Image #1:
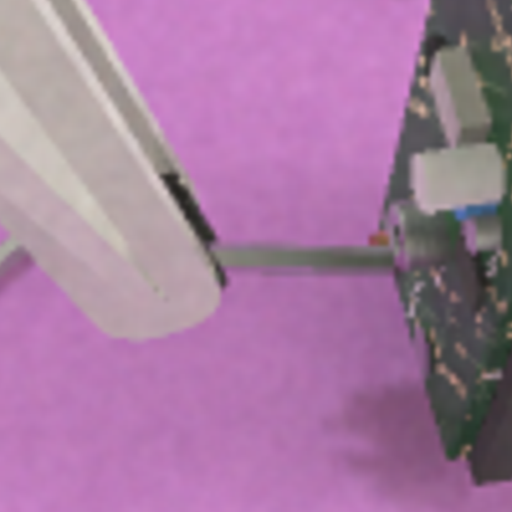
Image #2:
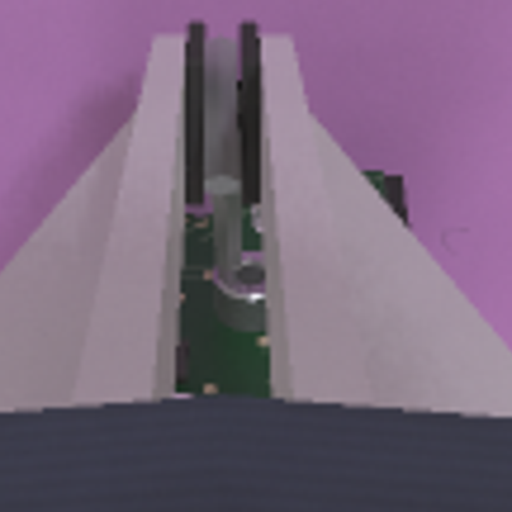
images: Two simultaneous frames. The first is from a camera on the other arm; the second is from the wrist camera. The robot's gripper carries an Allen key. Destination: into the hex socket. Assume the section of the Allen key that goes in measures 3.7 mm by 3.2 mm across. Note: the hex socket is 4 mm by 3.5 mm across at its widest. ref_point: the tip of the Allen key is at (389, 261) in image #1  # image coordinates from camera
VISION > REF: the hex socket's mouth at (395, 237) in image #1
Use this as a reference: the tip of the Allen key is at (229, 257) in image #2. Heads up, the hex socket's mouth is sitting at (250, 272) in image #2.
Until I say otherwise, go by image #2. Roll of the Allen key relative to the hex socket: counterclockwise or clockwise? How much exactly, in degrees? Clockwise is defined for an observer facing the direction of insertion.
Hard to tell from this view: probably between 35° clockwise and 18° counterclockwise. I'd look again from closer, or from another side.

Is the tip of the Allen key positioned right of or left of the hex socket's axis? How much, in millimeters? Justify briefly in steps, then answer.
Tip at (229, 257), hex socket at (250, 272)
Gap along the axis ≈ 1.3 mm
Pushed straight in, it lands at (229, 265)
Its miss has a component of 21.8 px left
Scale that way ≈ 8.61 px/mm
Offset = 21.8 / 8.61 = 2.5 mm
=> left, 2.5 mm

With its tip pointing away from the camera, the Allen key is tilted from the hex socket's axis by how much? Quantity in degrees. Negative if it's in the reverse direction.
+21

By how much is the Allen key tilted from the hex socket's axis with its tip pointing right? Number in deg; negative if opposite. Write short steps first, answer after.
Tip at (229, 257)
30 mm back along its center line: (223, 116)
If it were straight, that would be at (229, 42)
The difference has a component of 5.2 px left
At about 9.66 px/mm, that's 5.2 / 9.66 = 0.5 mm
Its back end leans asin(0.5 / 30) = 1° that way, so its tip points right
=> +1
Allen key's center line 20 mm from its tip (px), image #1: (241, 259)
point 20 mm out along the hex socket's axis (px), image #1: (233, 263)
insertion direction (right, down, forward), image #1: [0.98, -0.16, 0.10]
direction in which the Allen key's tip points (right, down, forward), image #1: [0.91, -0.02, 0.42]
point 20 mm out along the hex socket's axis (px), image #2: (252, 134)
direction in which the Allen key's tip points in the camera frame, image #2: [0.02, 0.56, 0.83]
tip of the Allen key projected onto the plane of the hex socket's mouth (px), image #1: (399, 260)
